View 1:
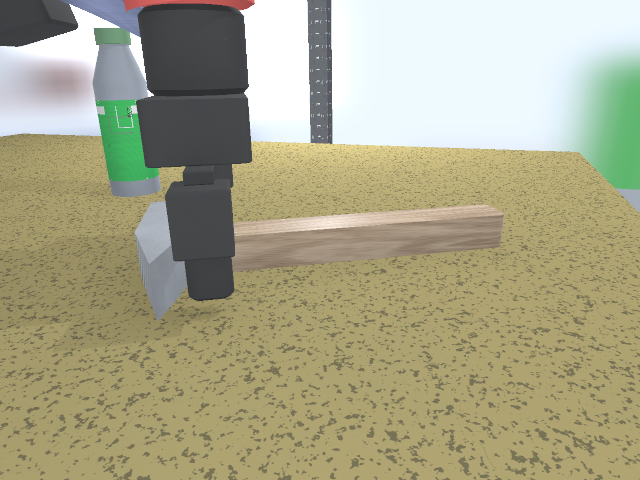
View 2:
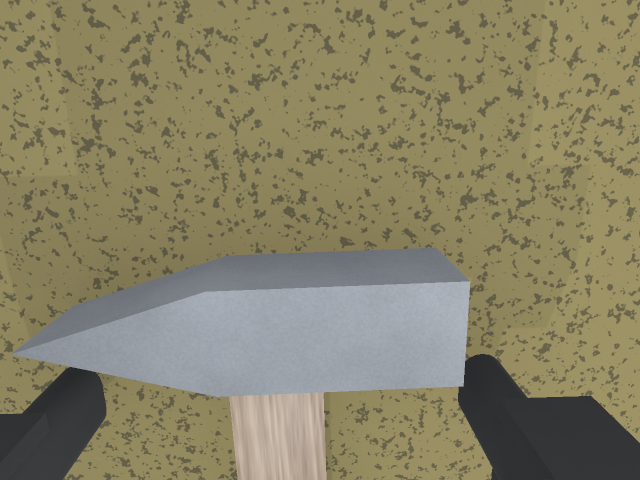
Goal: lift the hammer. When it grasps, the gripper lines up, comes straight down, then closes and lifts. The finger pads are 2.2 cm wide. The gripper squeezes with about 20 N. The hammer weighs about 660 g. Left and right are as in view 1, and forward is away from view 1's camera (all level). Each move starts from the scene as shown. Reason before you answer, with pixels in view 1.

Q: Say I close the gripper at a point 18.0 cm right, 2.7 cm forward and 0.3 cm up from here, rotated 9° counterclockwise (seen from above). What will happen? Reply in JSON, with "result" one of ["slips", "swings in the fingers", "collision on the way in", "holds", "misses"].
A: Open fingertips: (450, 206) and (565, 256)
Their height above the table: 1.2 cm
Way in: clear.
The fingers overlap it by 1.0 cm from their tips.
Width at the pads: 2.5 cm
Once gripped, the pads press on it about 10° from head-on.
Weight: about 660 g
Center of mass: (189, 242), 19.3 cm horizontally from the middle of where it's gripped
That's more twist than the pads can resist.
Answer: {"result": "swings in the fingers"}

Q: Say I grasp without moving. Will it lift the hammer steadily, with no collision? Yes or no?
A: Open fingertips: (218, 223) and (212, 289)
Their height above the table: 0.9 cm
Way in: clear.
The fingers overlap it by 1.3 cm from their tips.
Width at the pads: 2.5 cm
Once gripped, the pads press on it head-on.
Weight: about 660 g
Center of mass: (189, 242), 1.6 cm horizontally from the middle of where it's gripped
The pads can hold that.
Answer: Yes

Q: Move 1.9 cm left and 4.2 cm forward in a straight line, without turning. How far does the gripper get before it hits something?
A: Path of the gripper's tip: (215, 250) to (200, 229)
Height above the table: 0.9 cm to 0.9 cm
After 2.7 cm, a finger hits the hammer at (176, 239).
Answer: About 2.7 cm
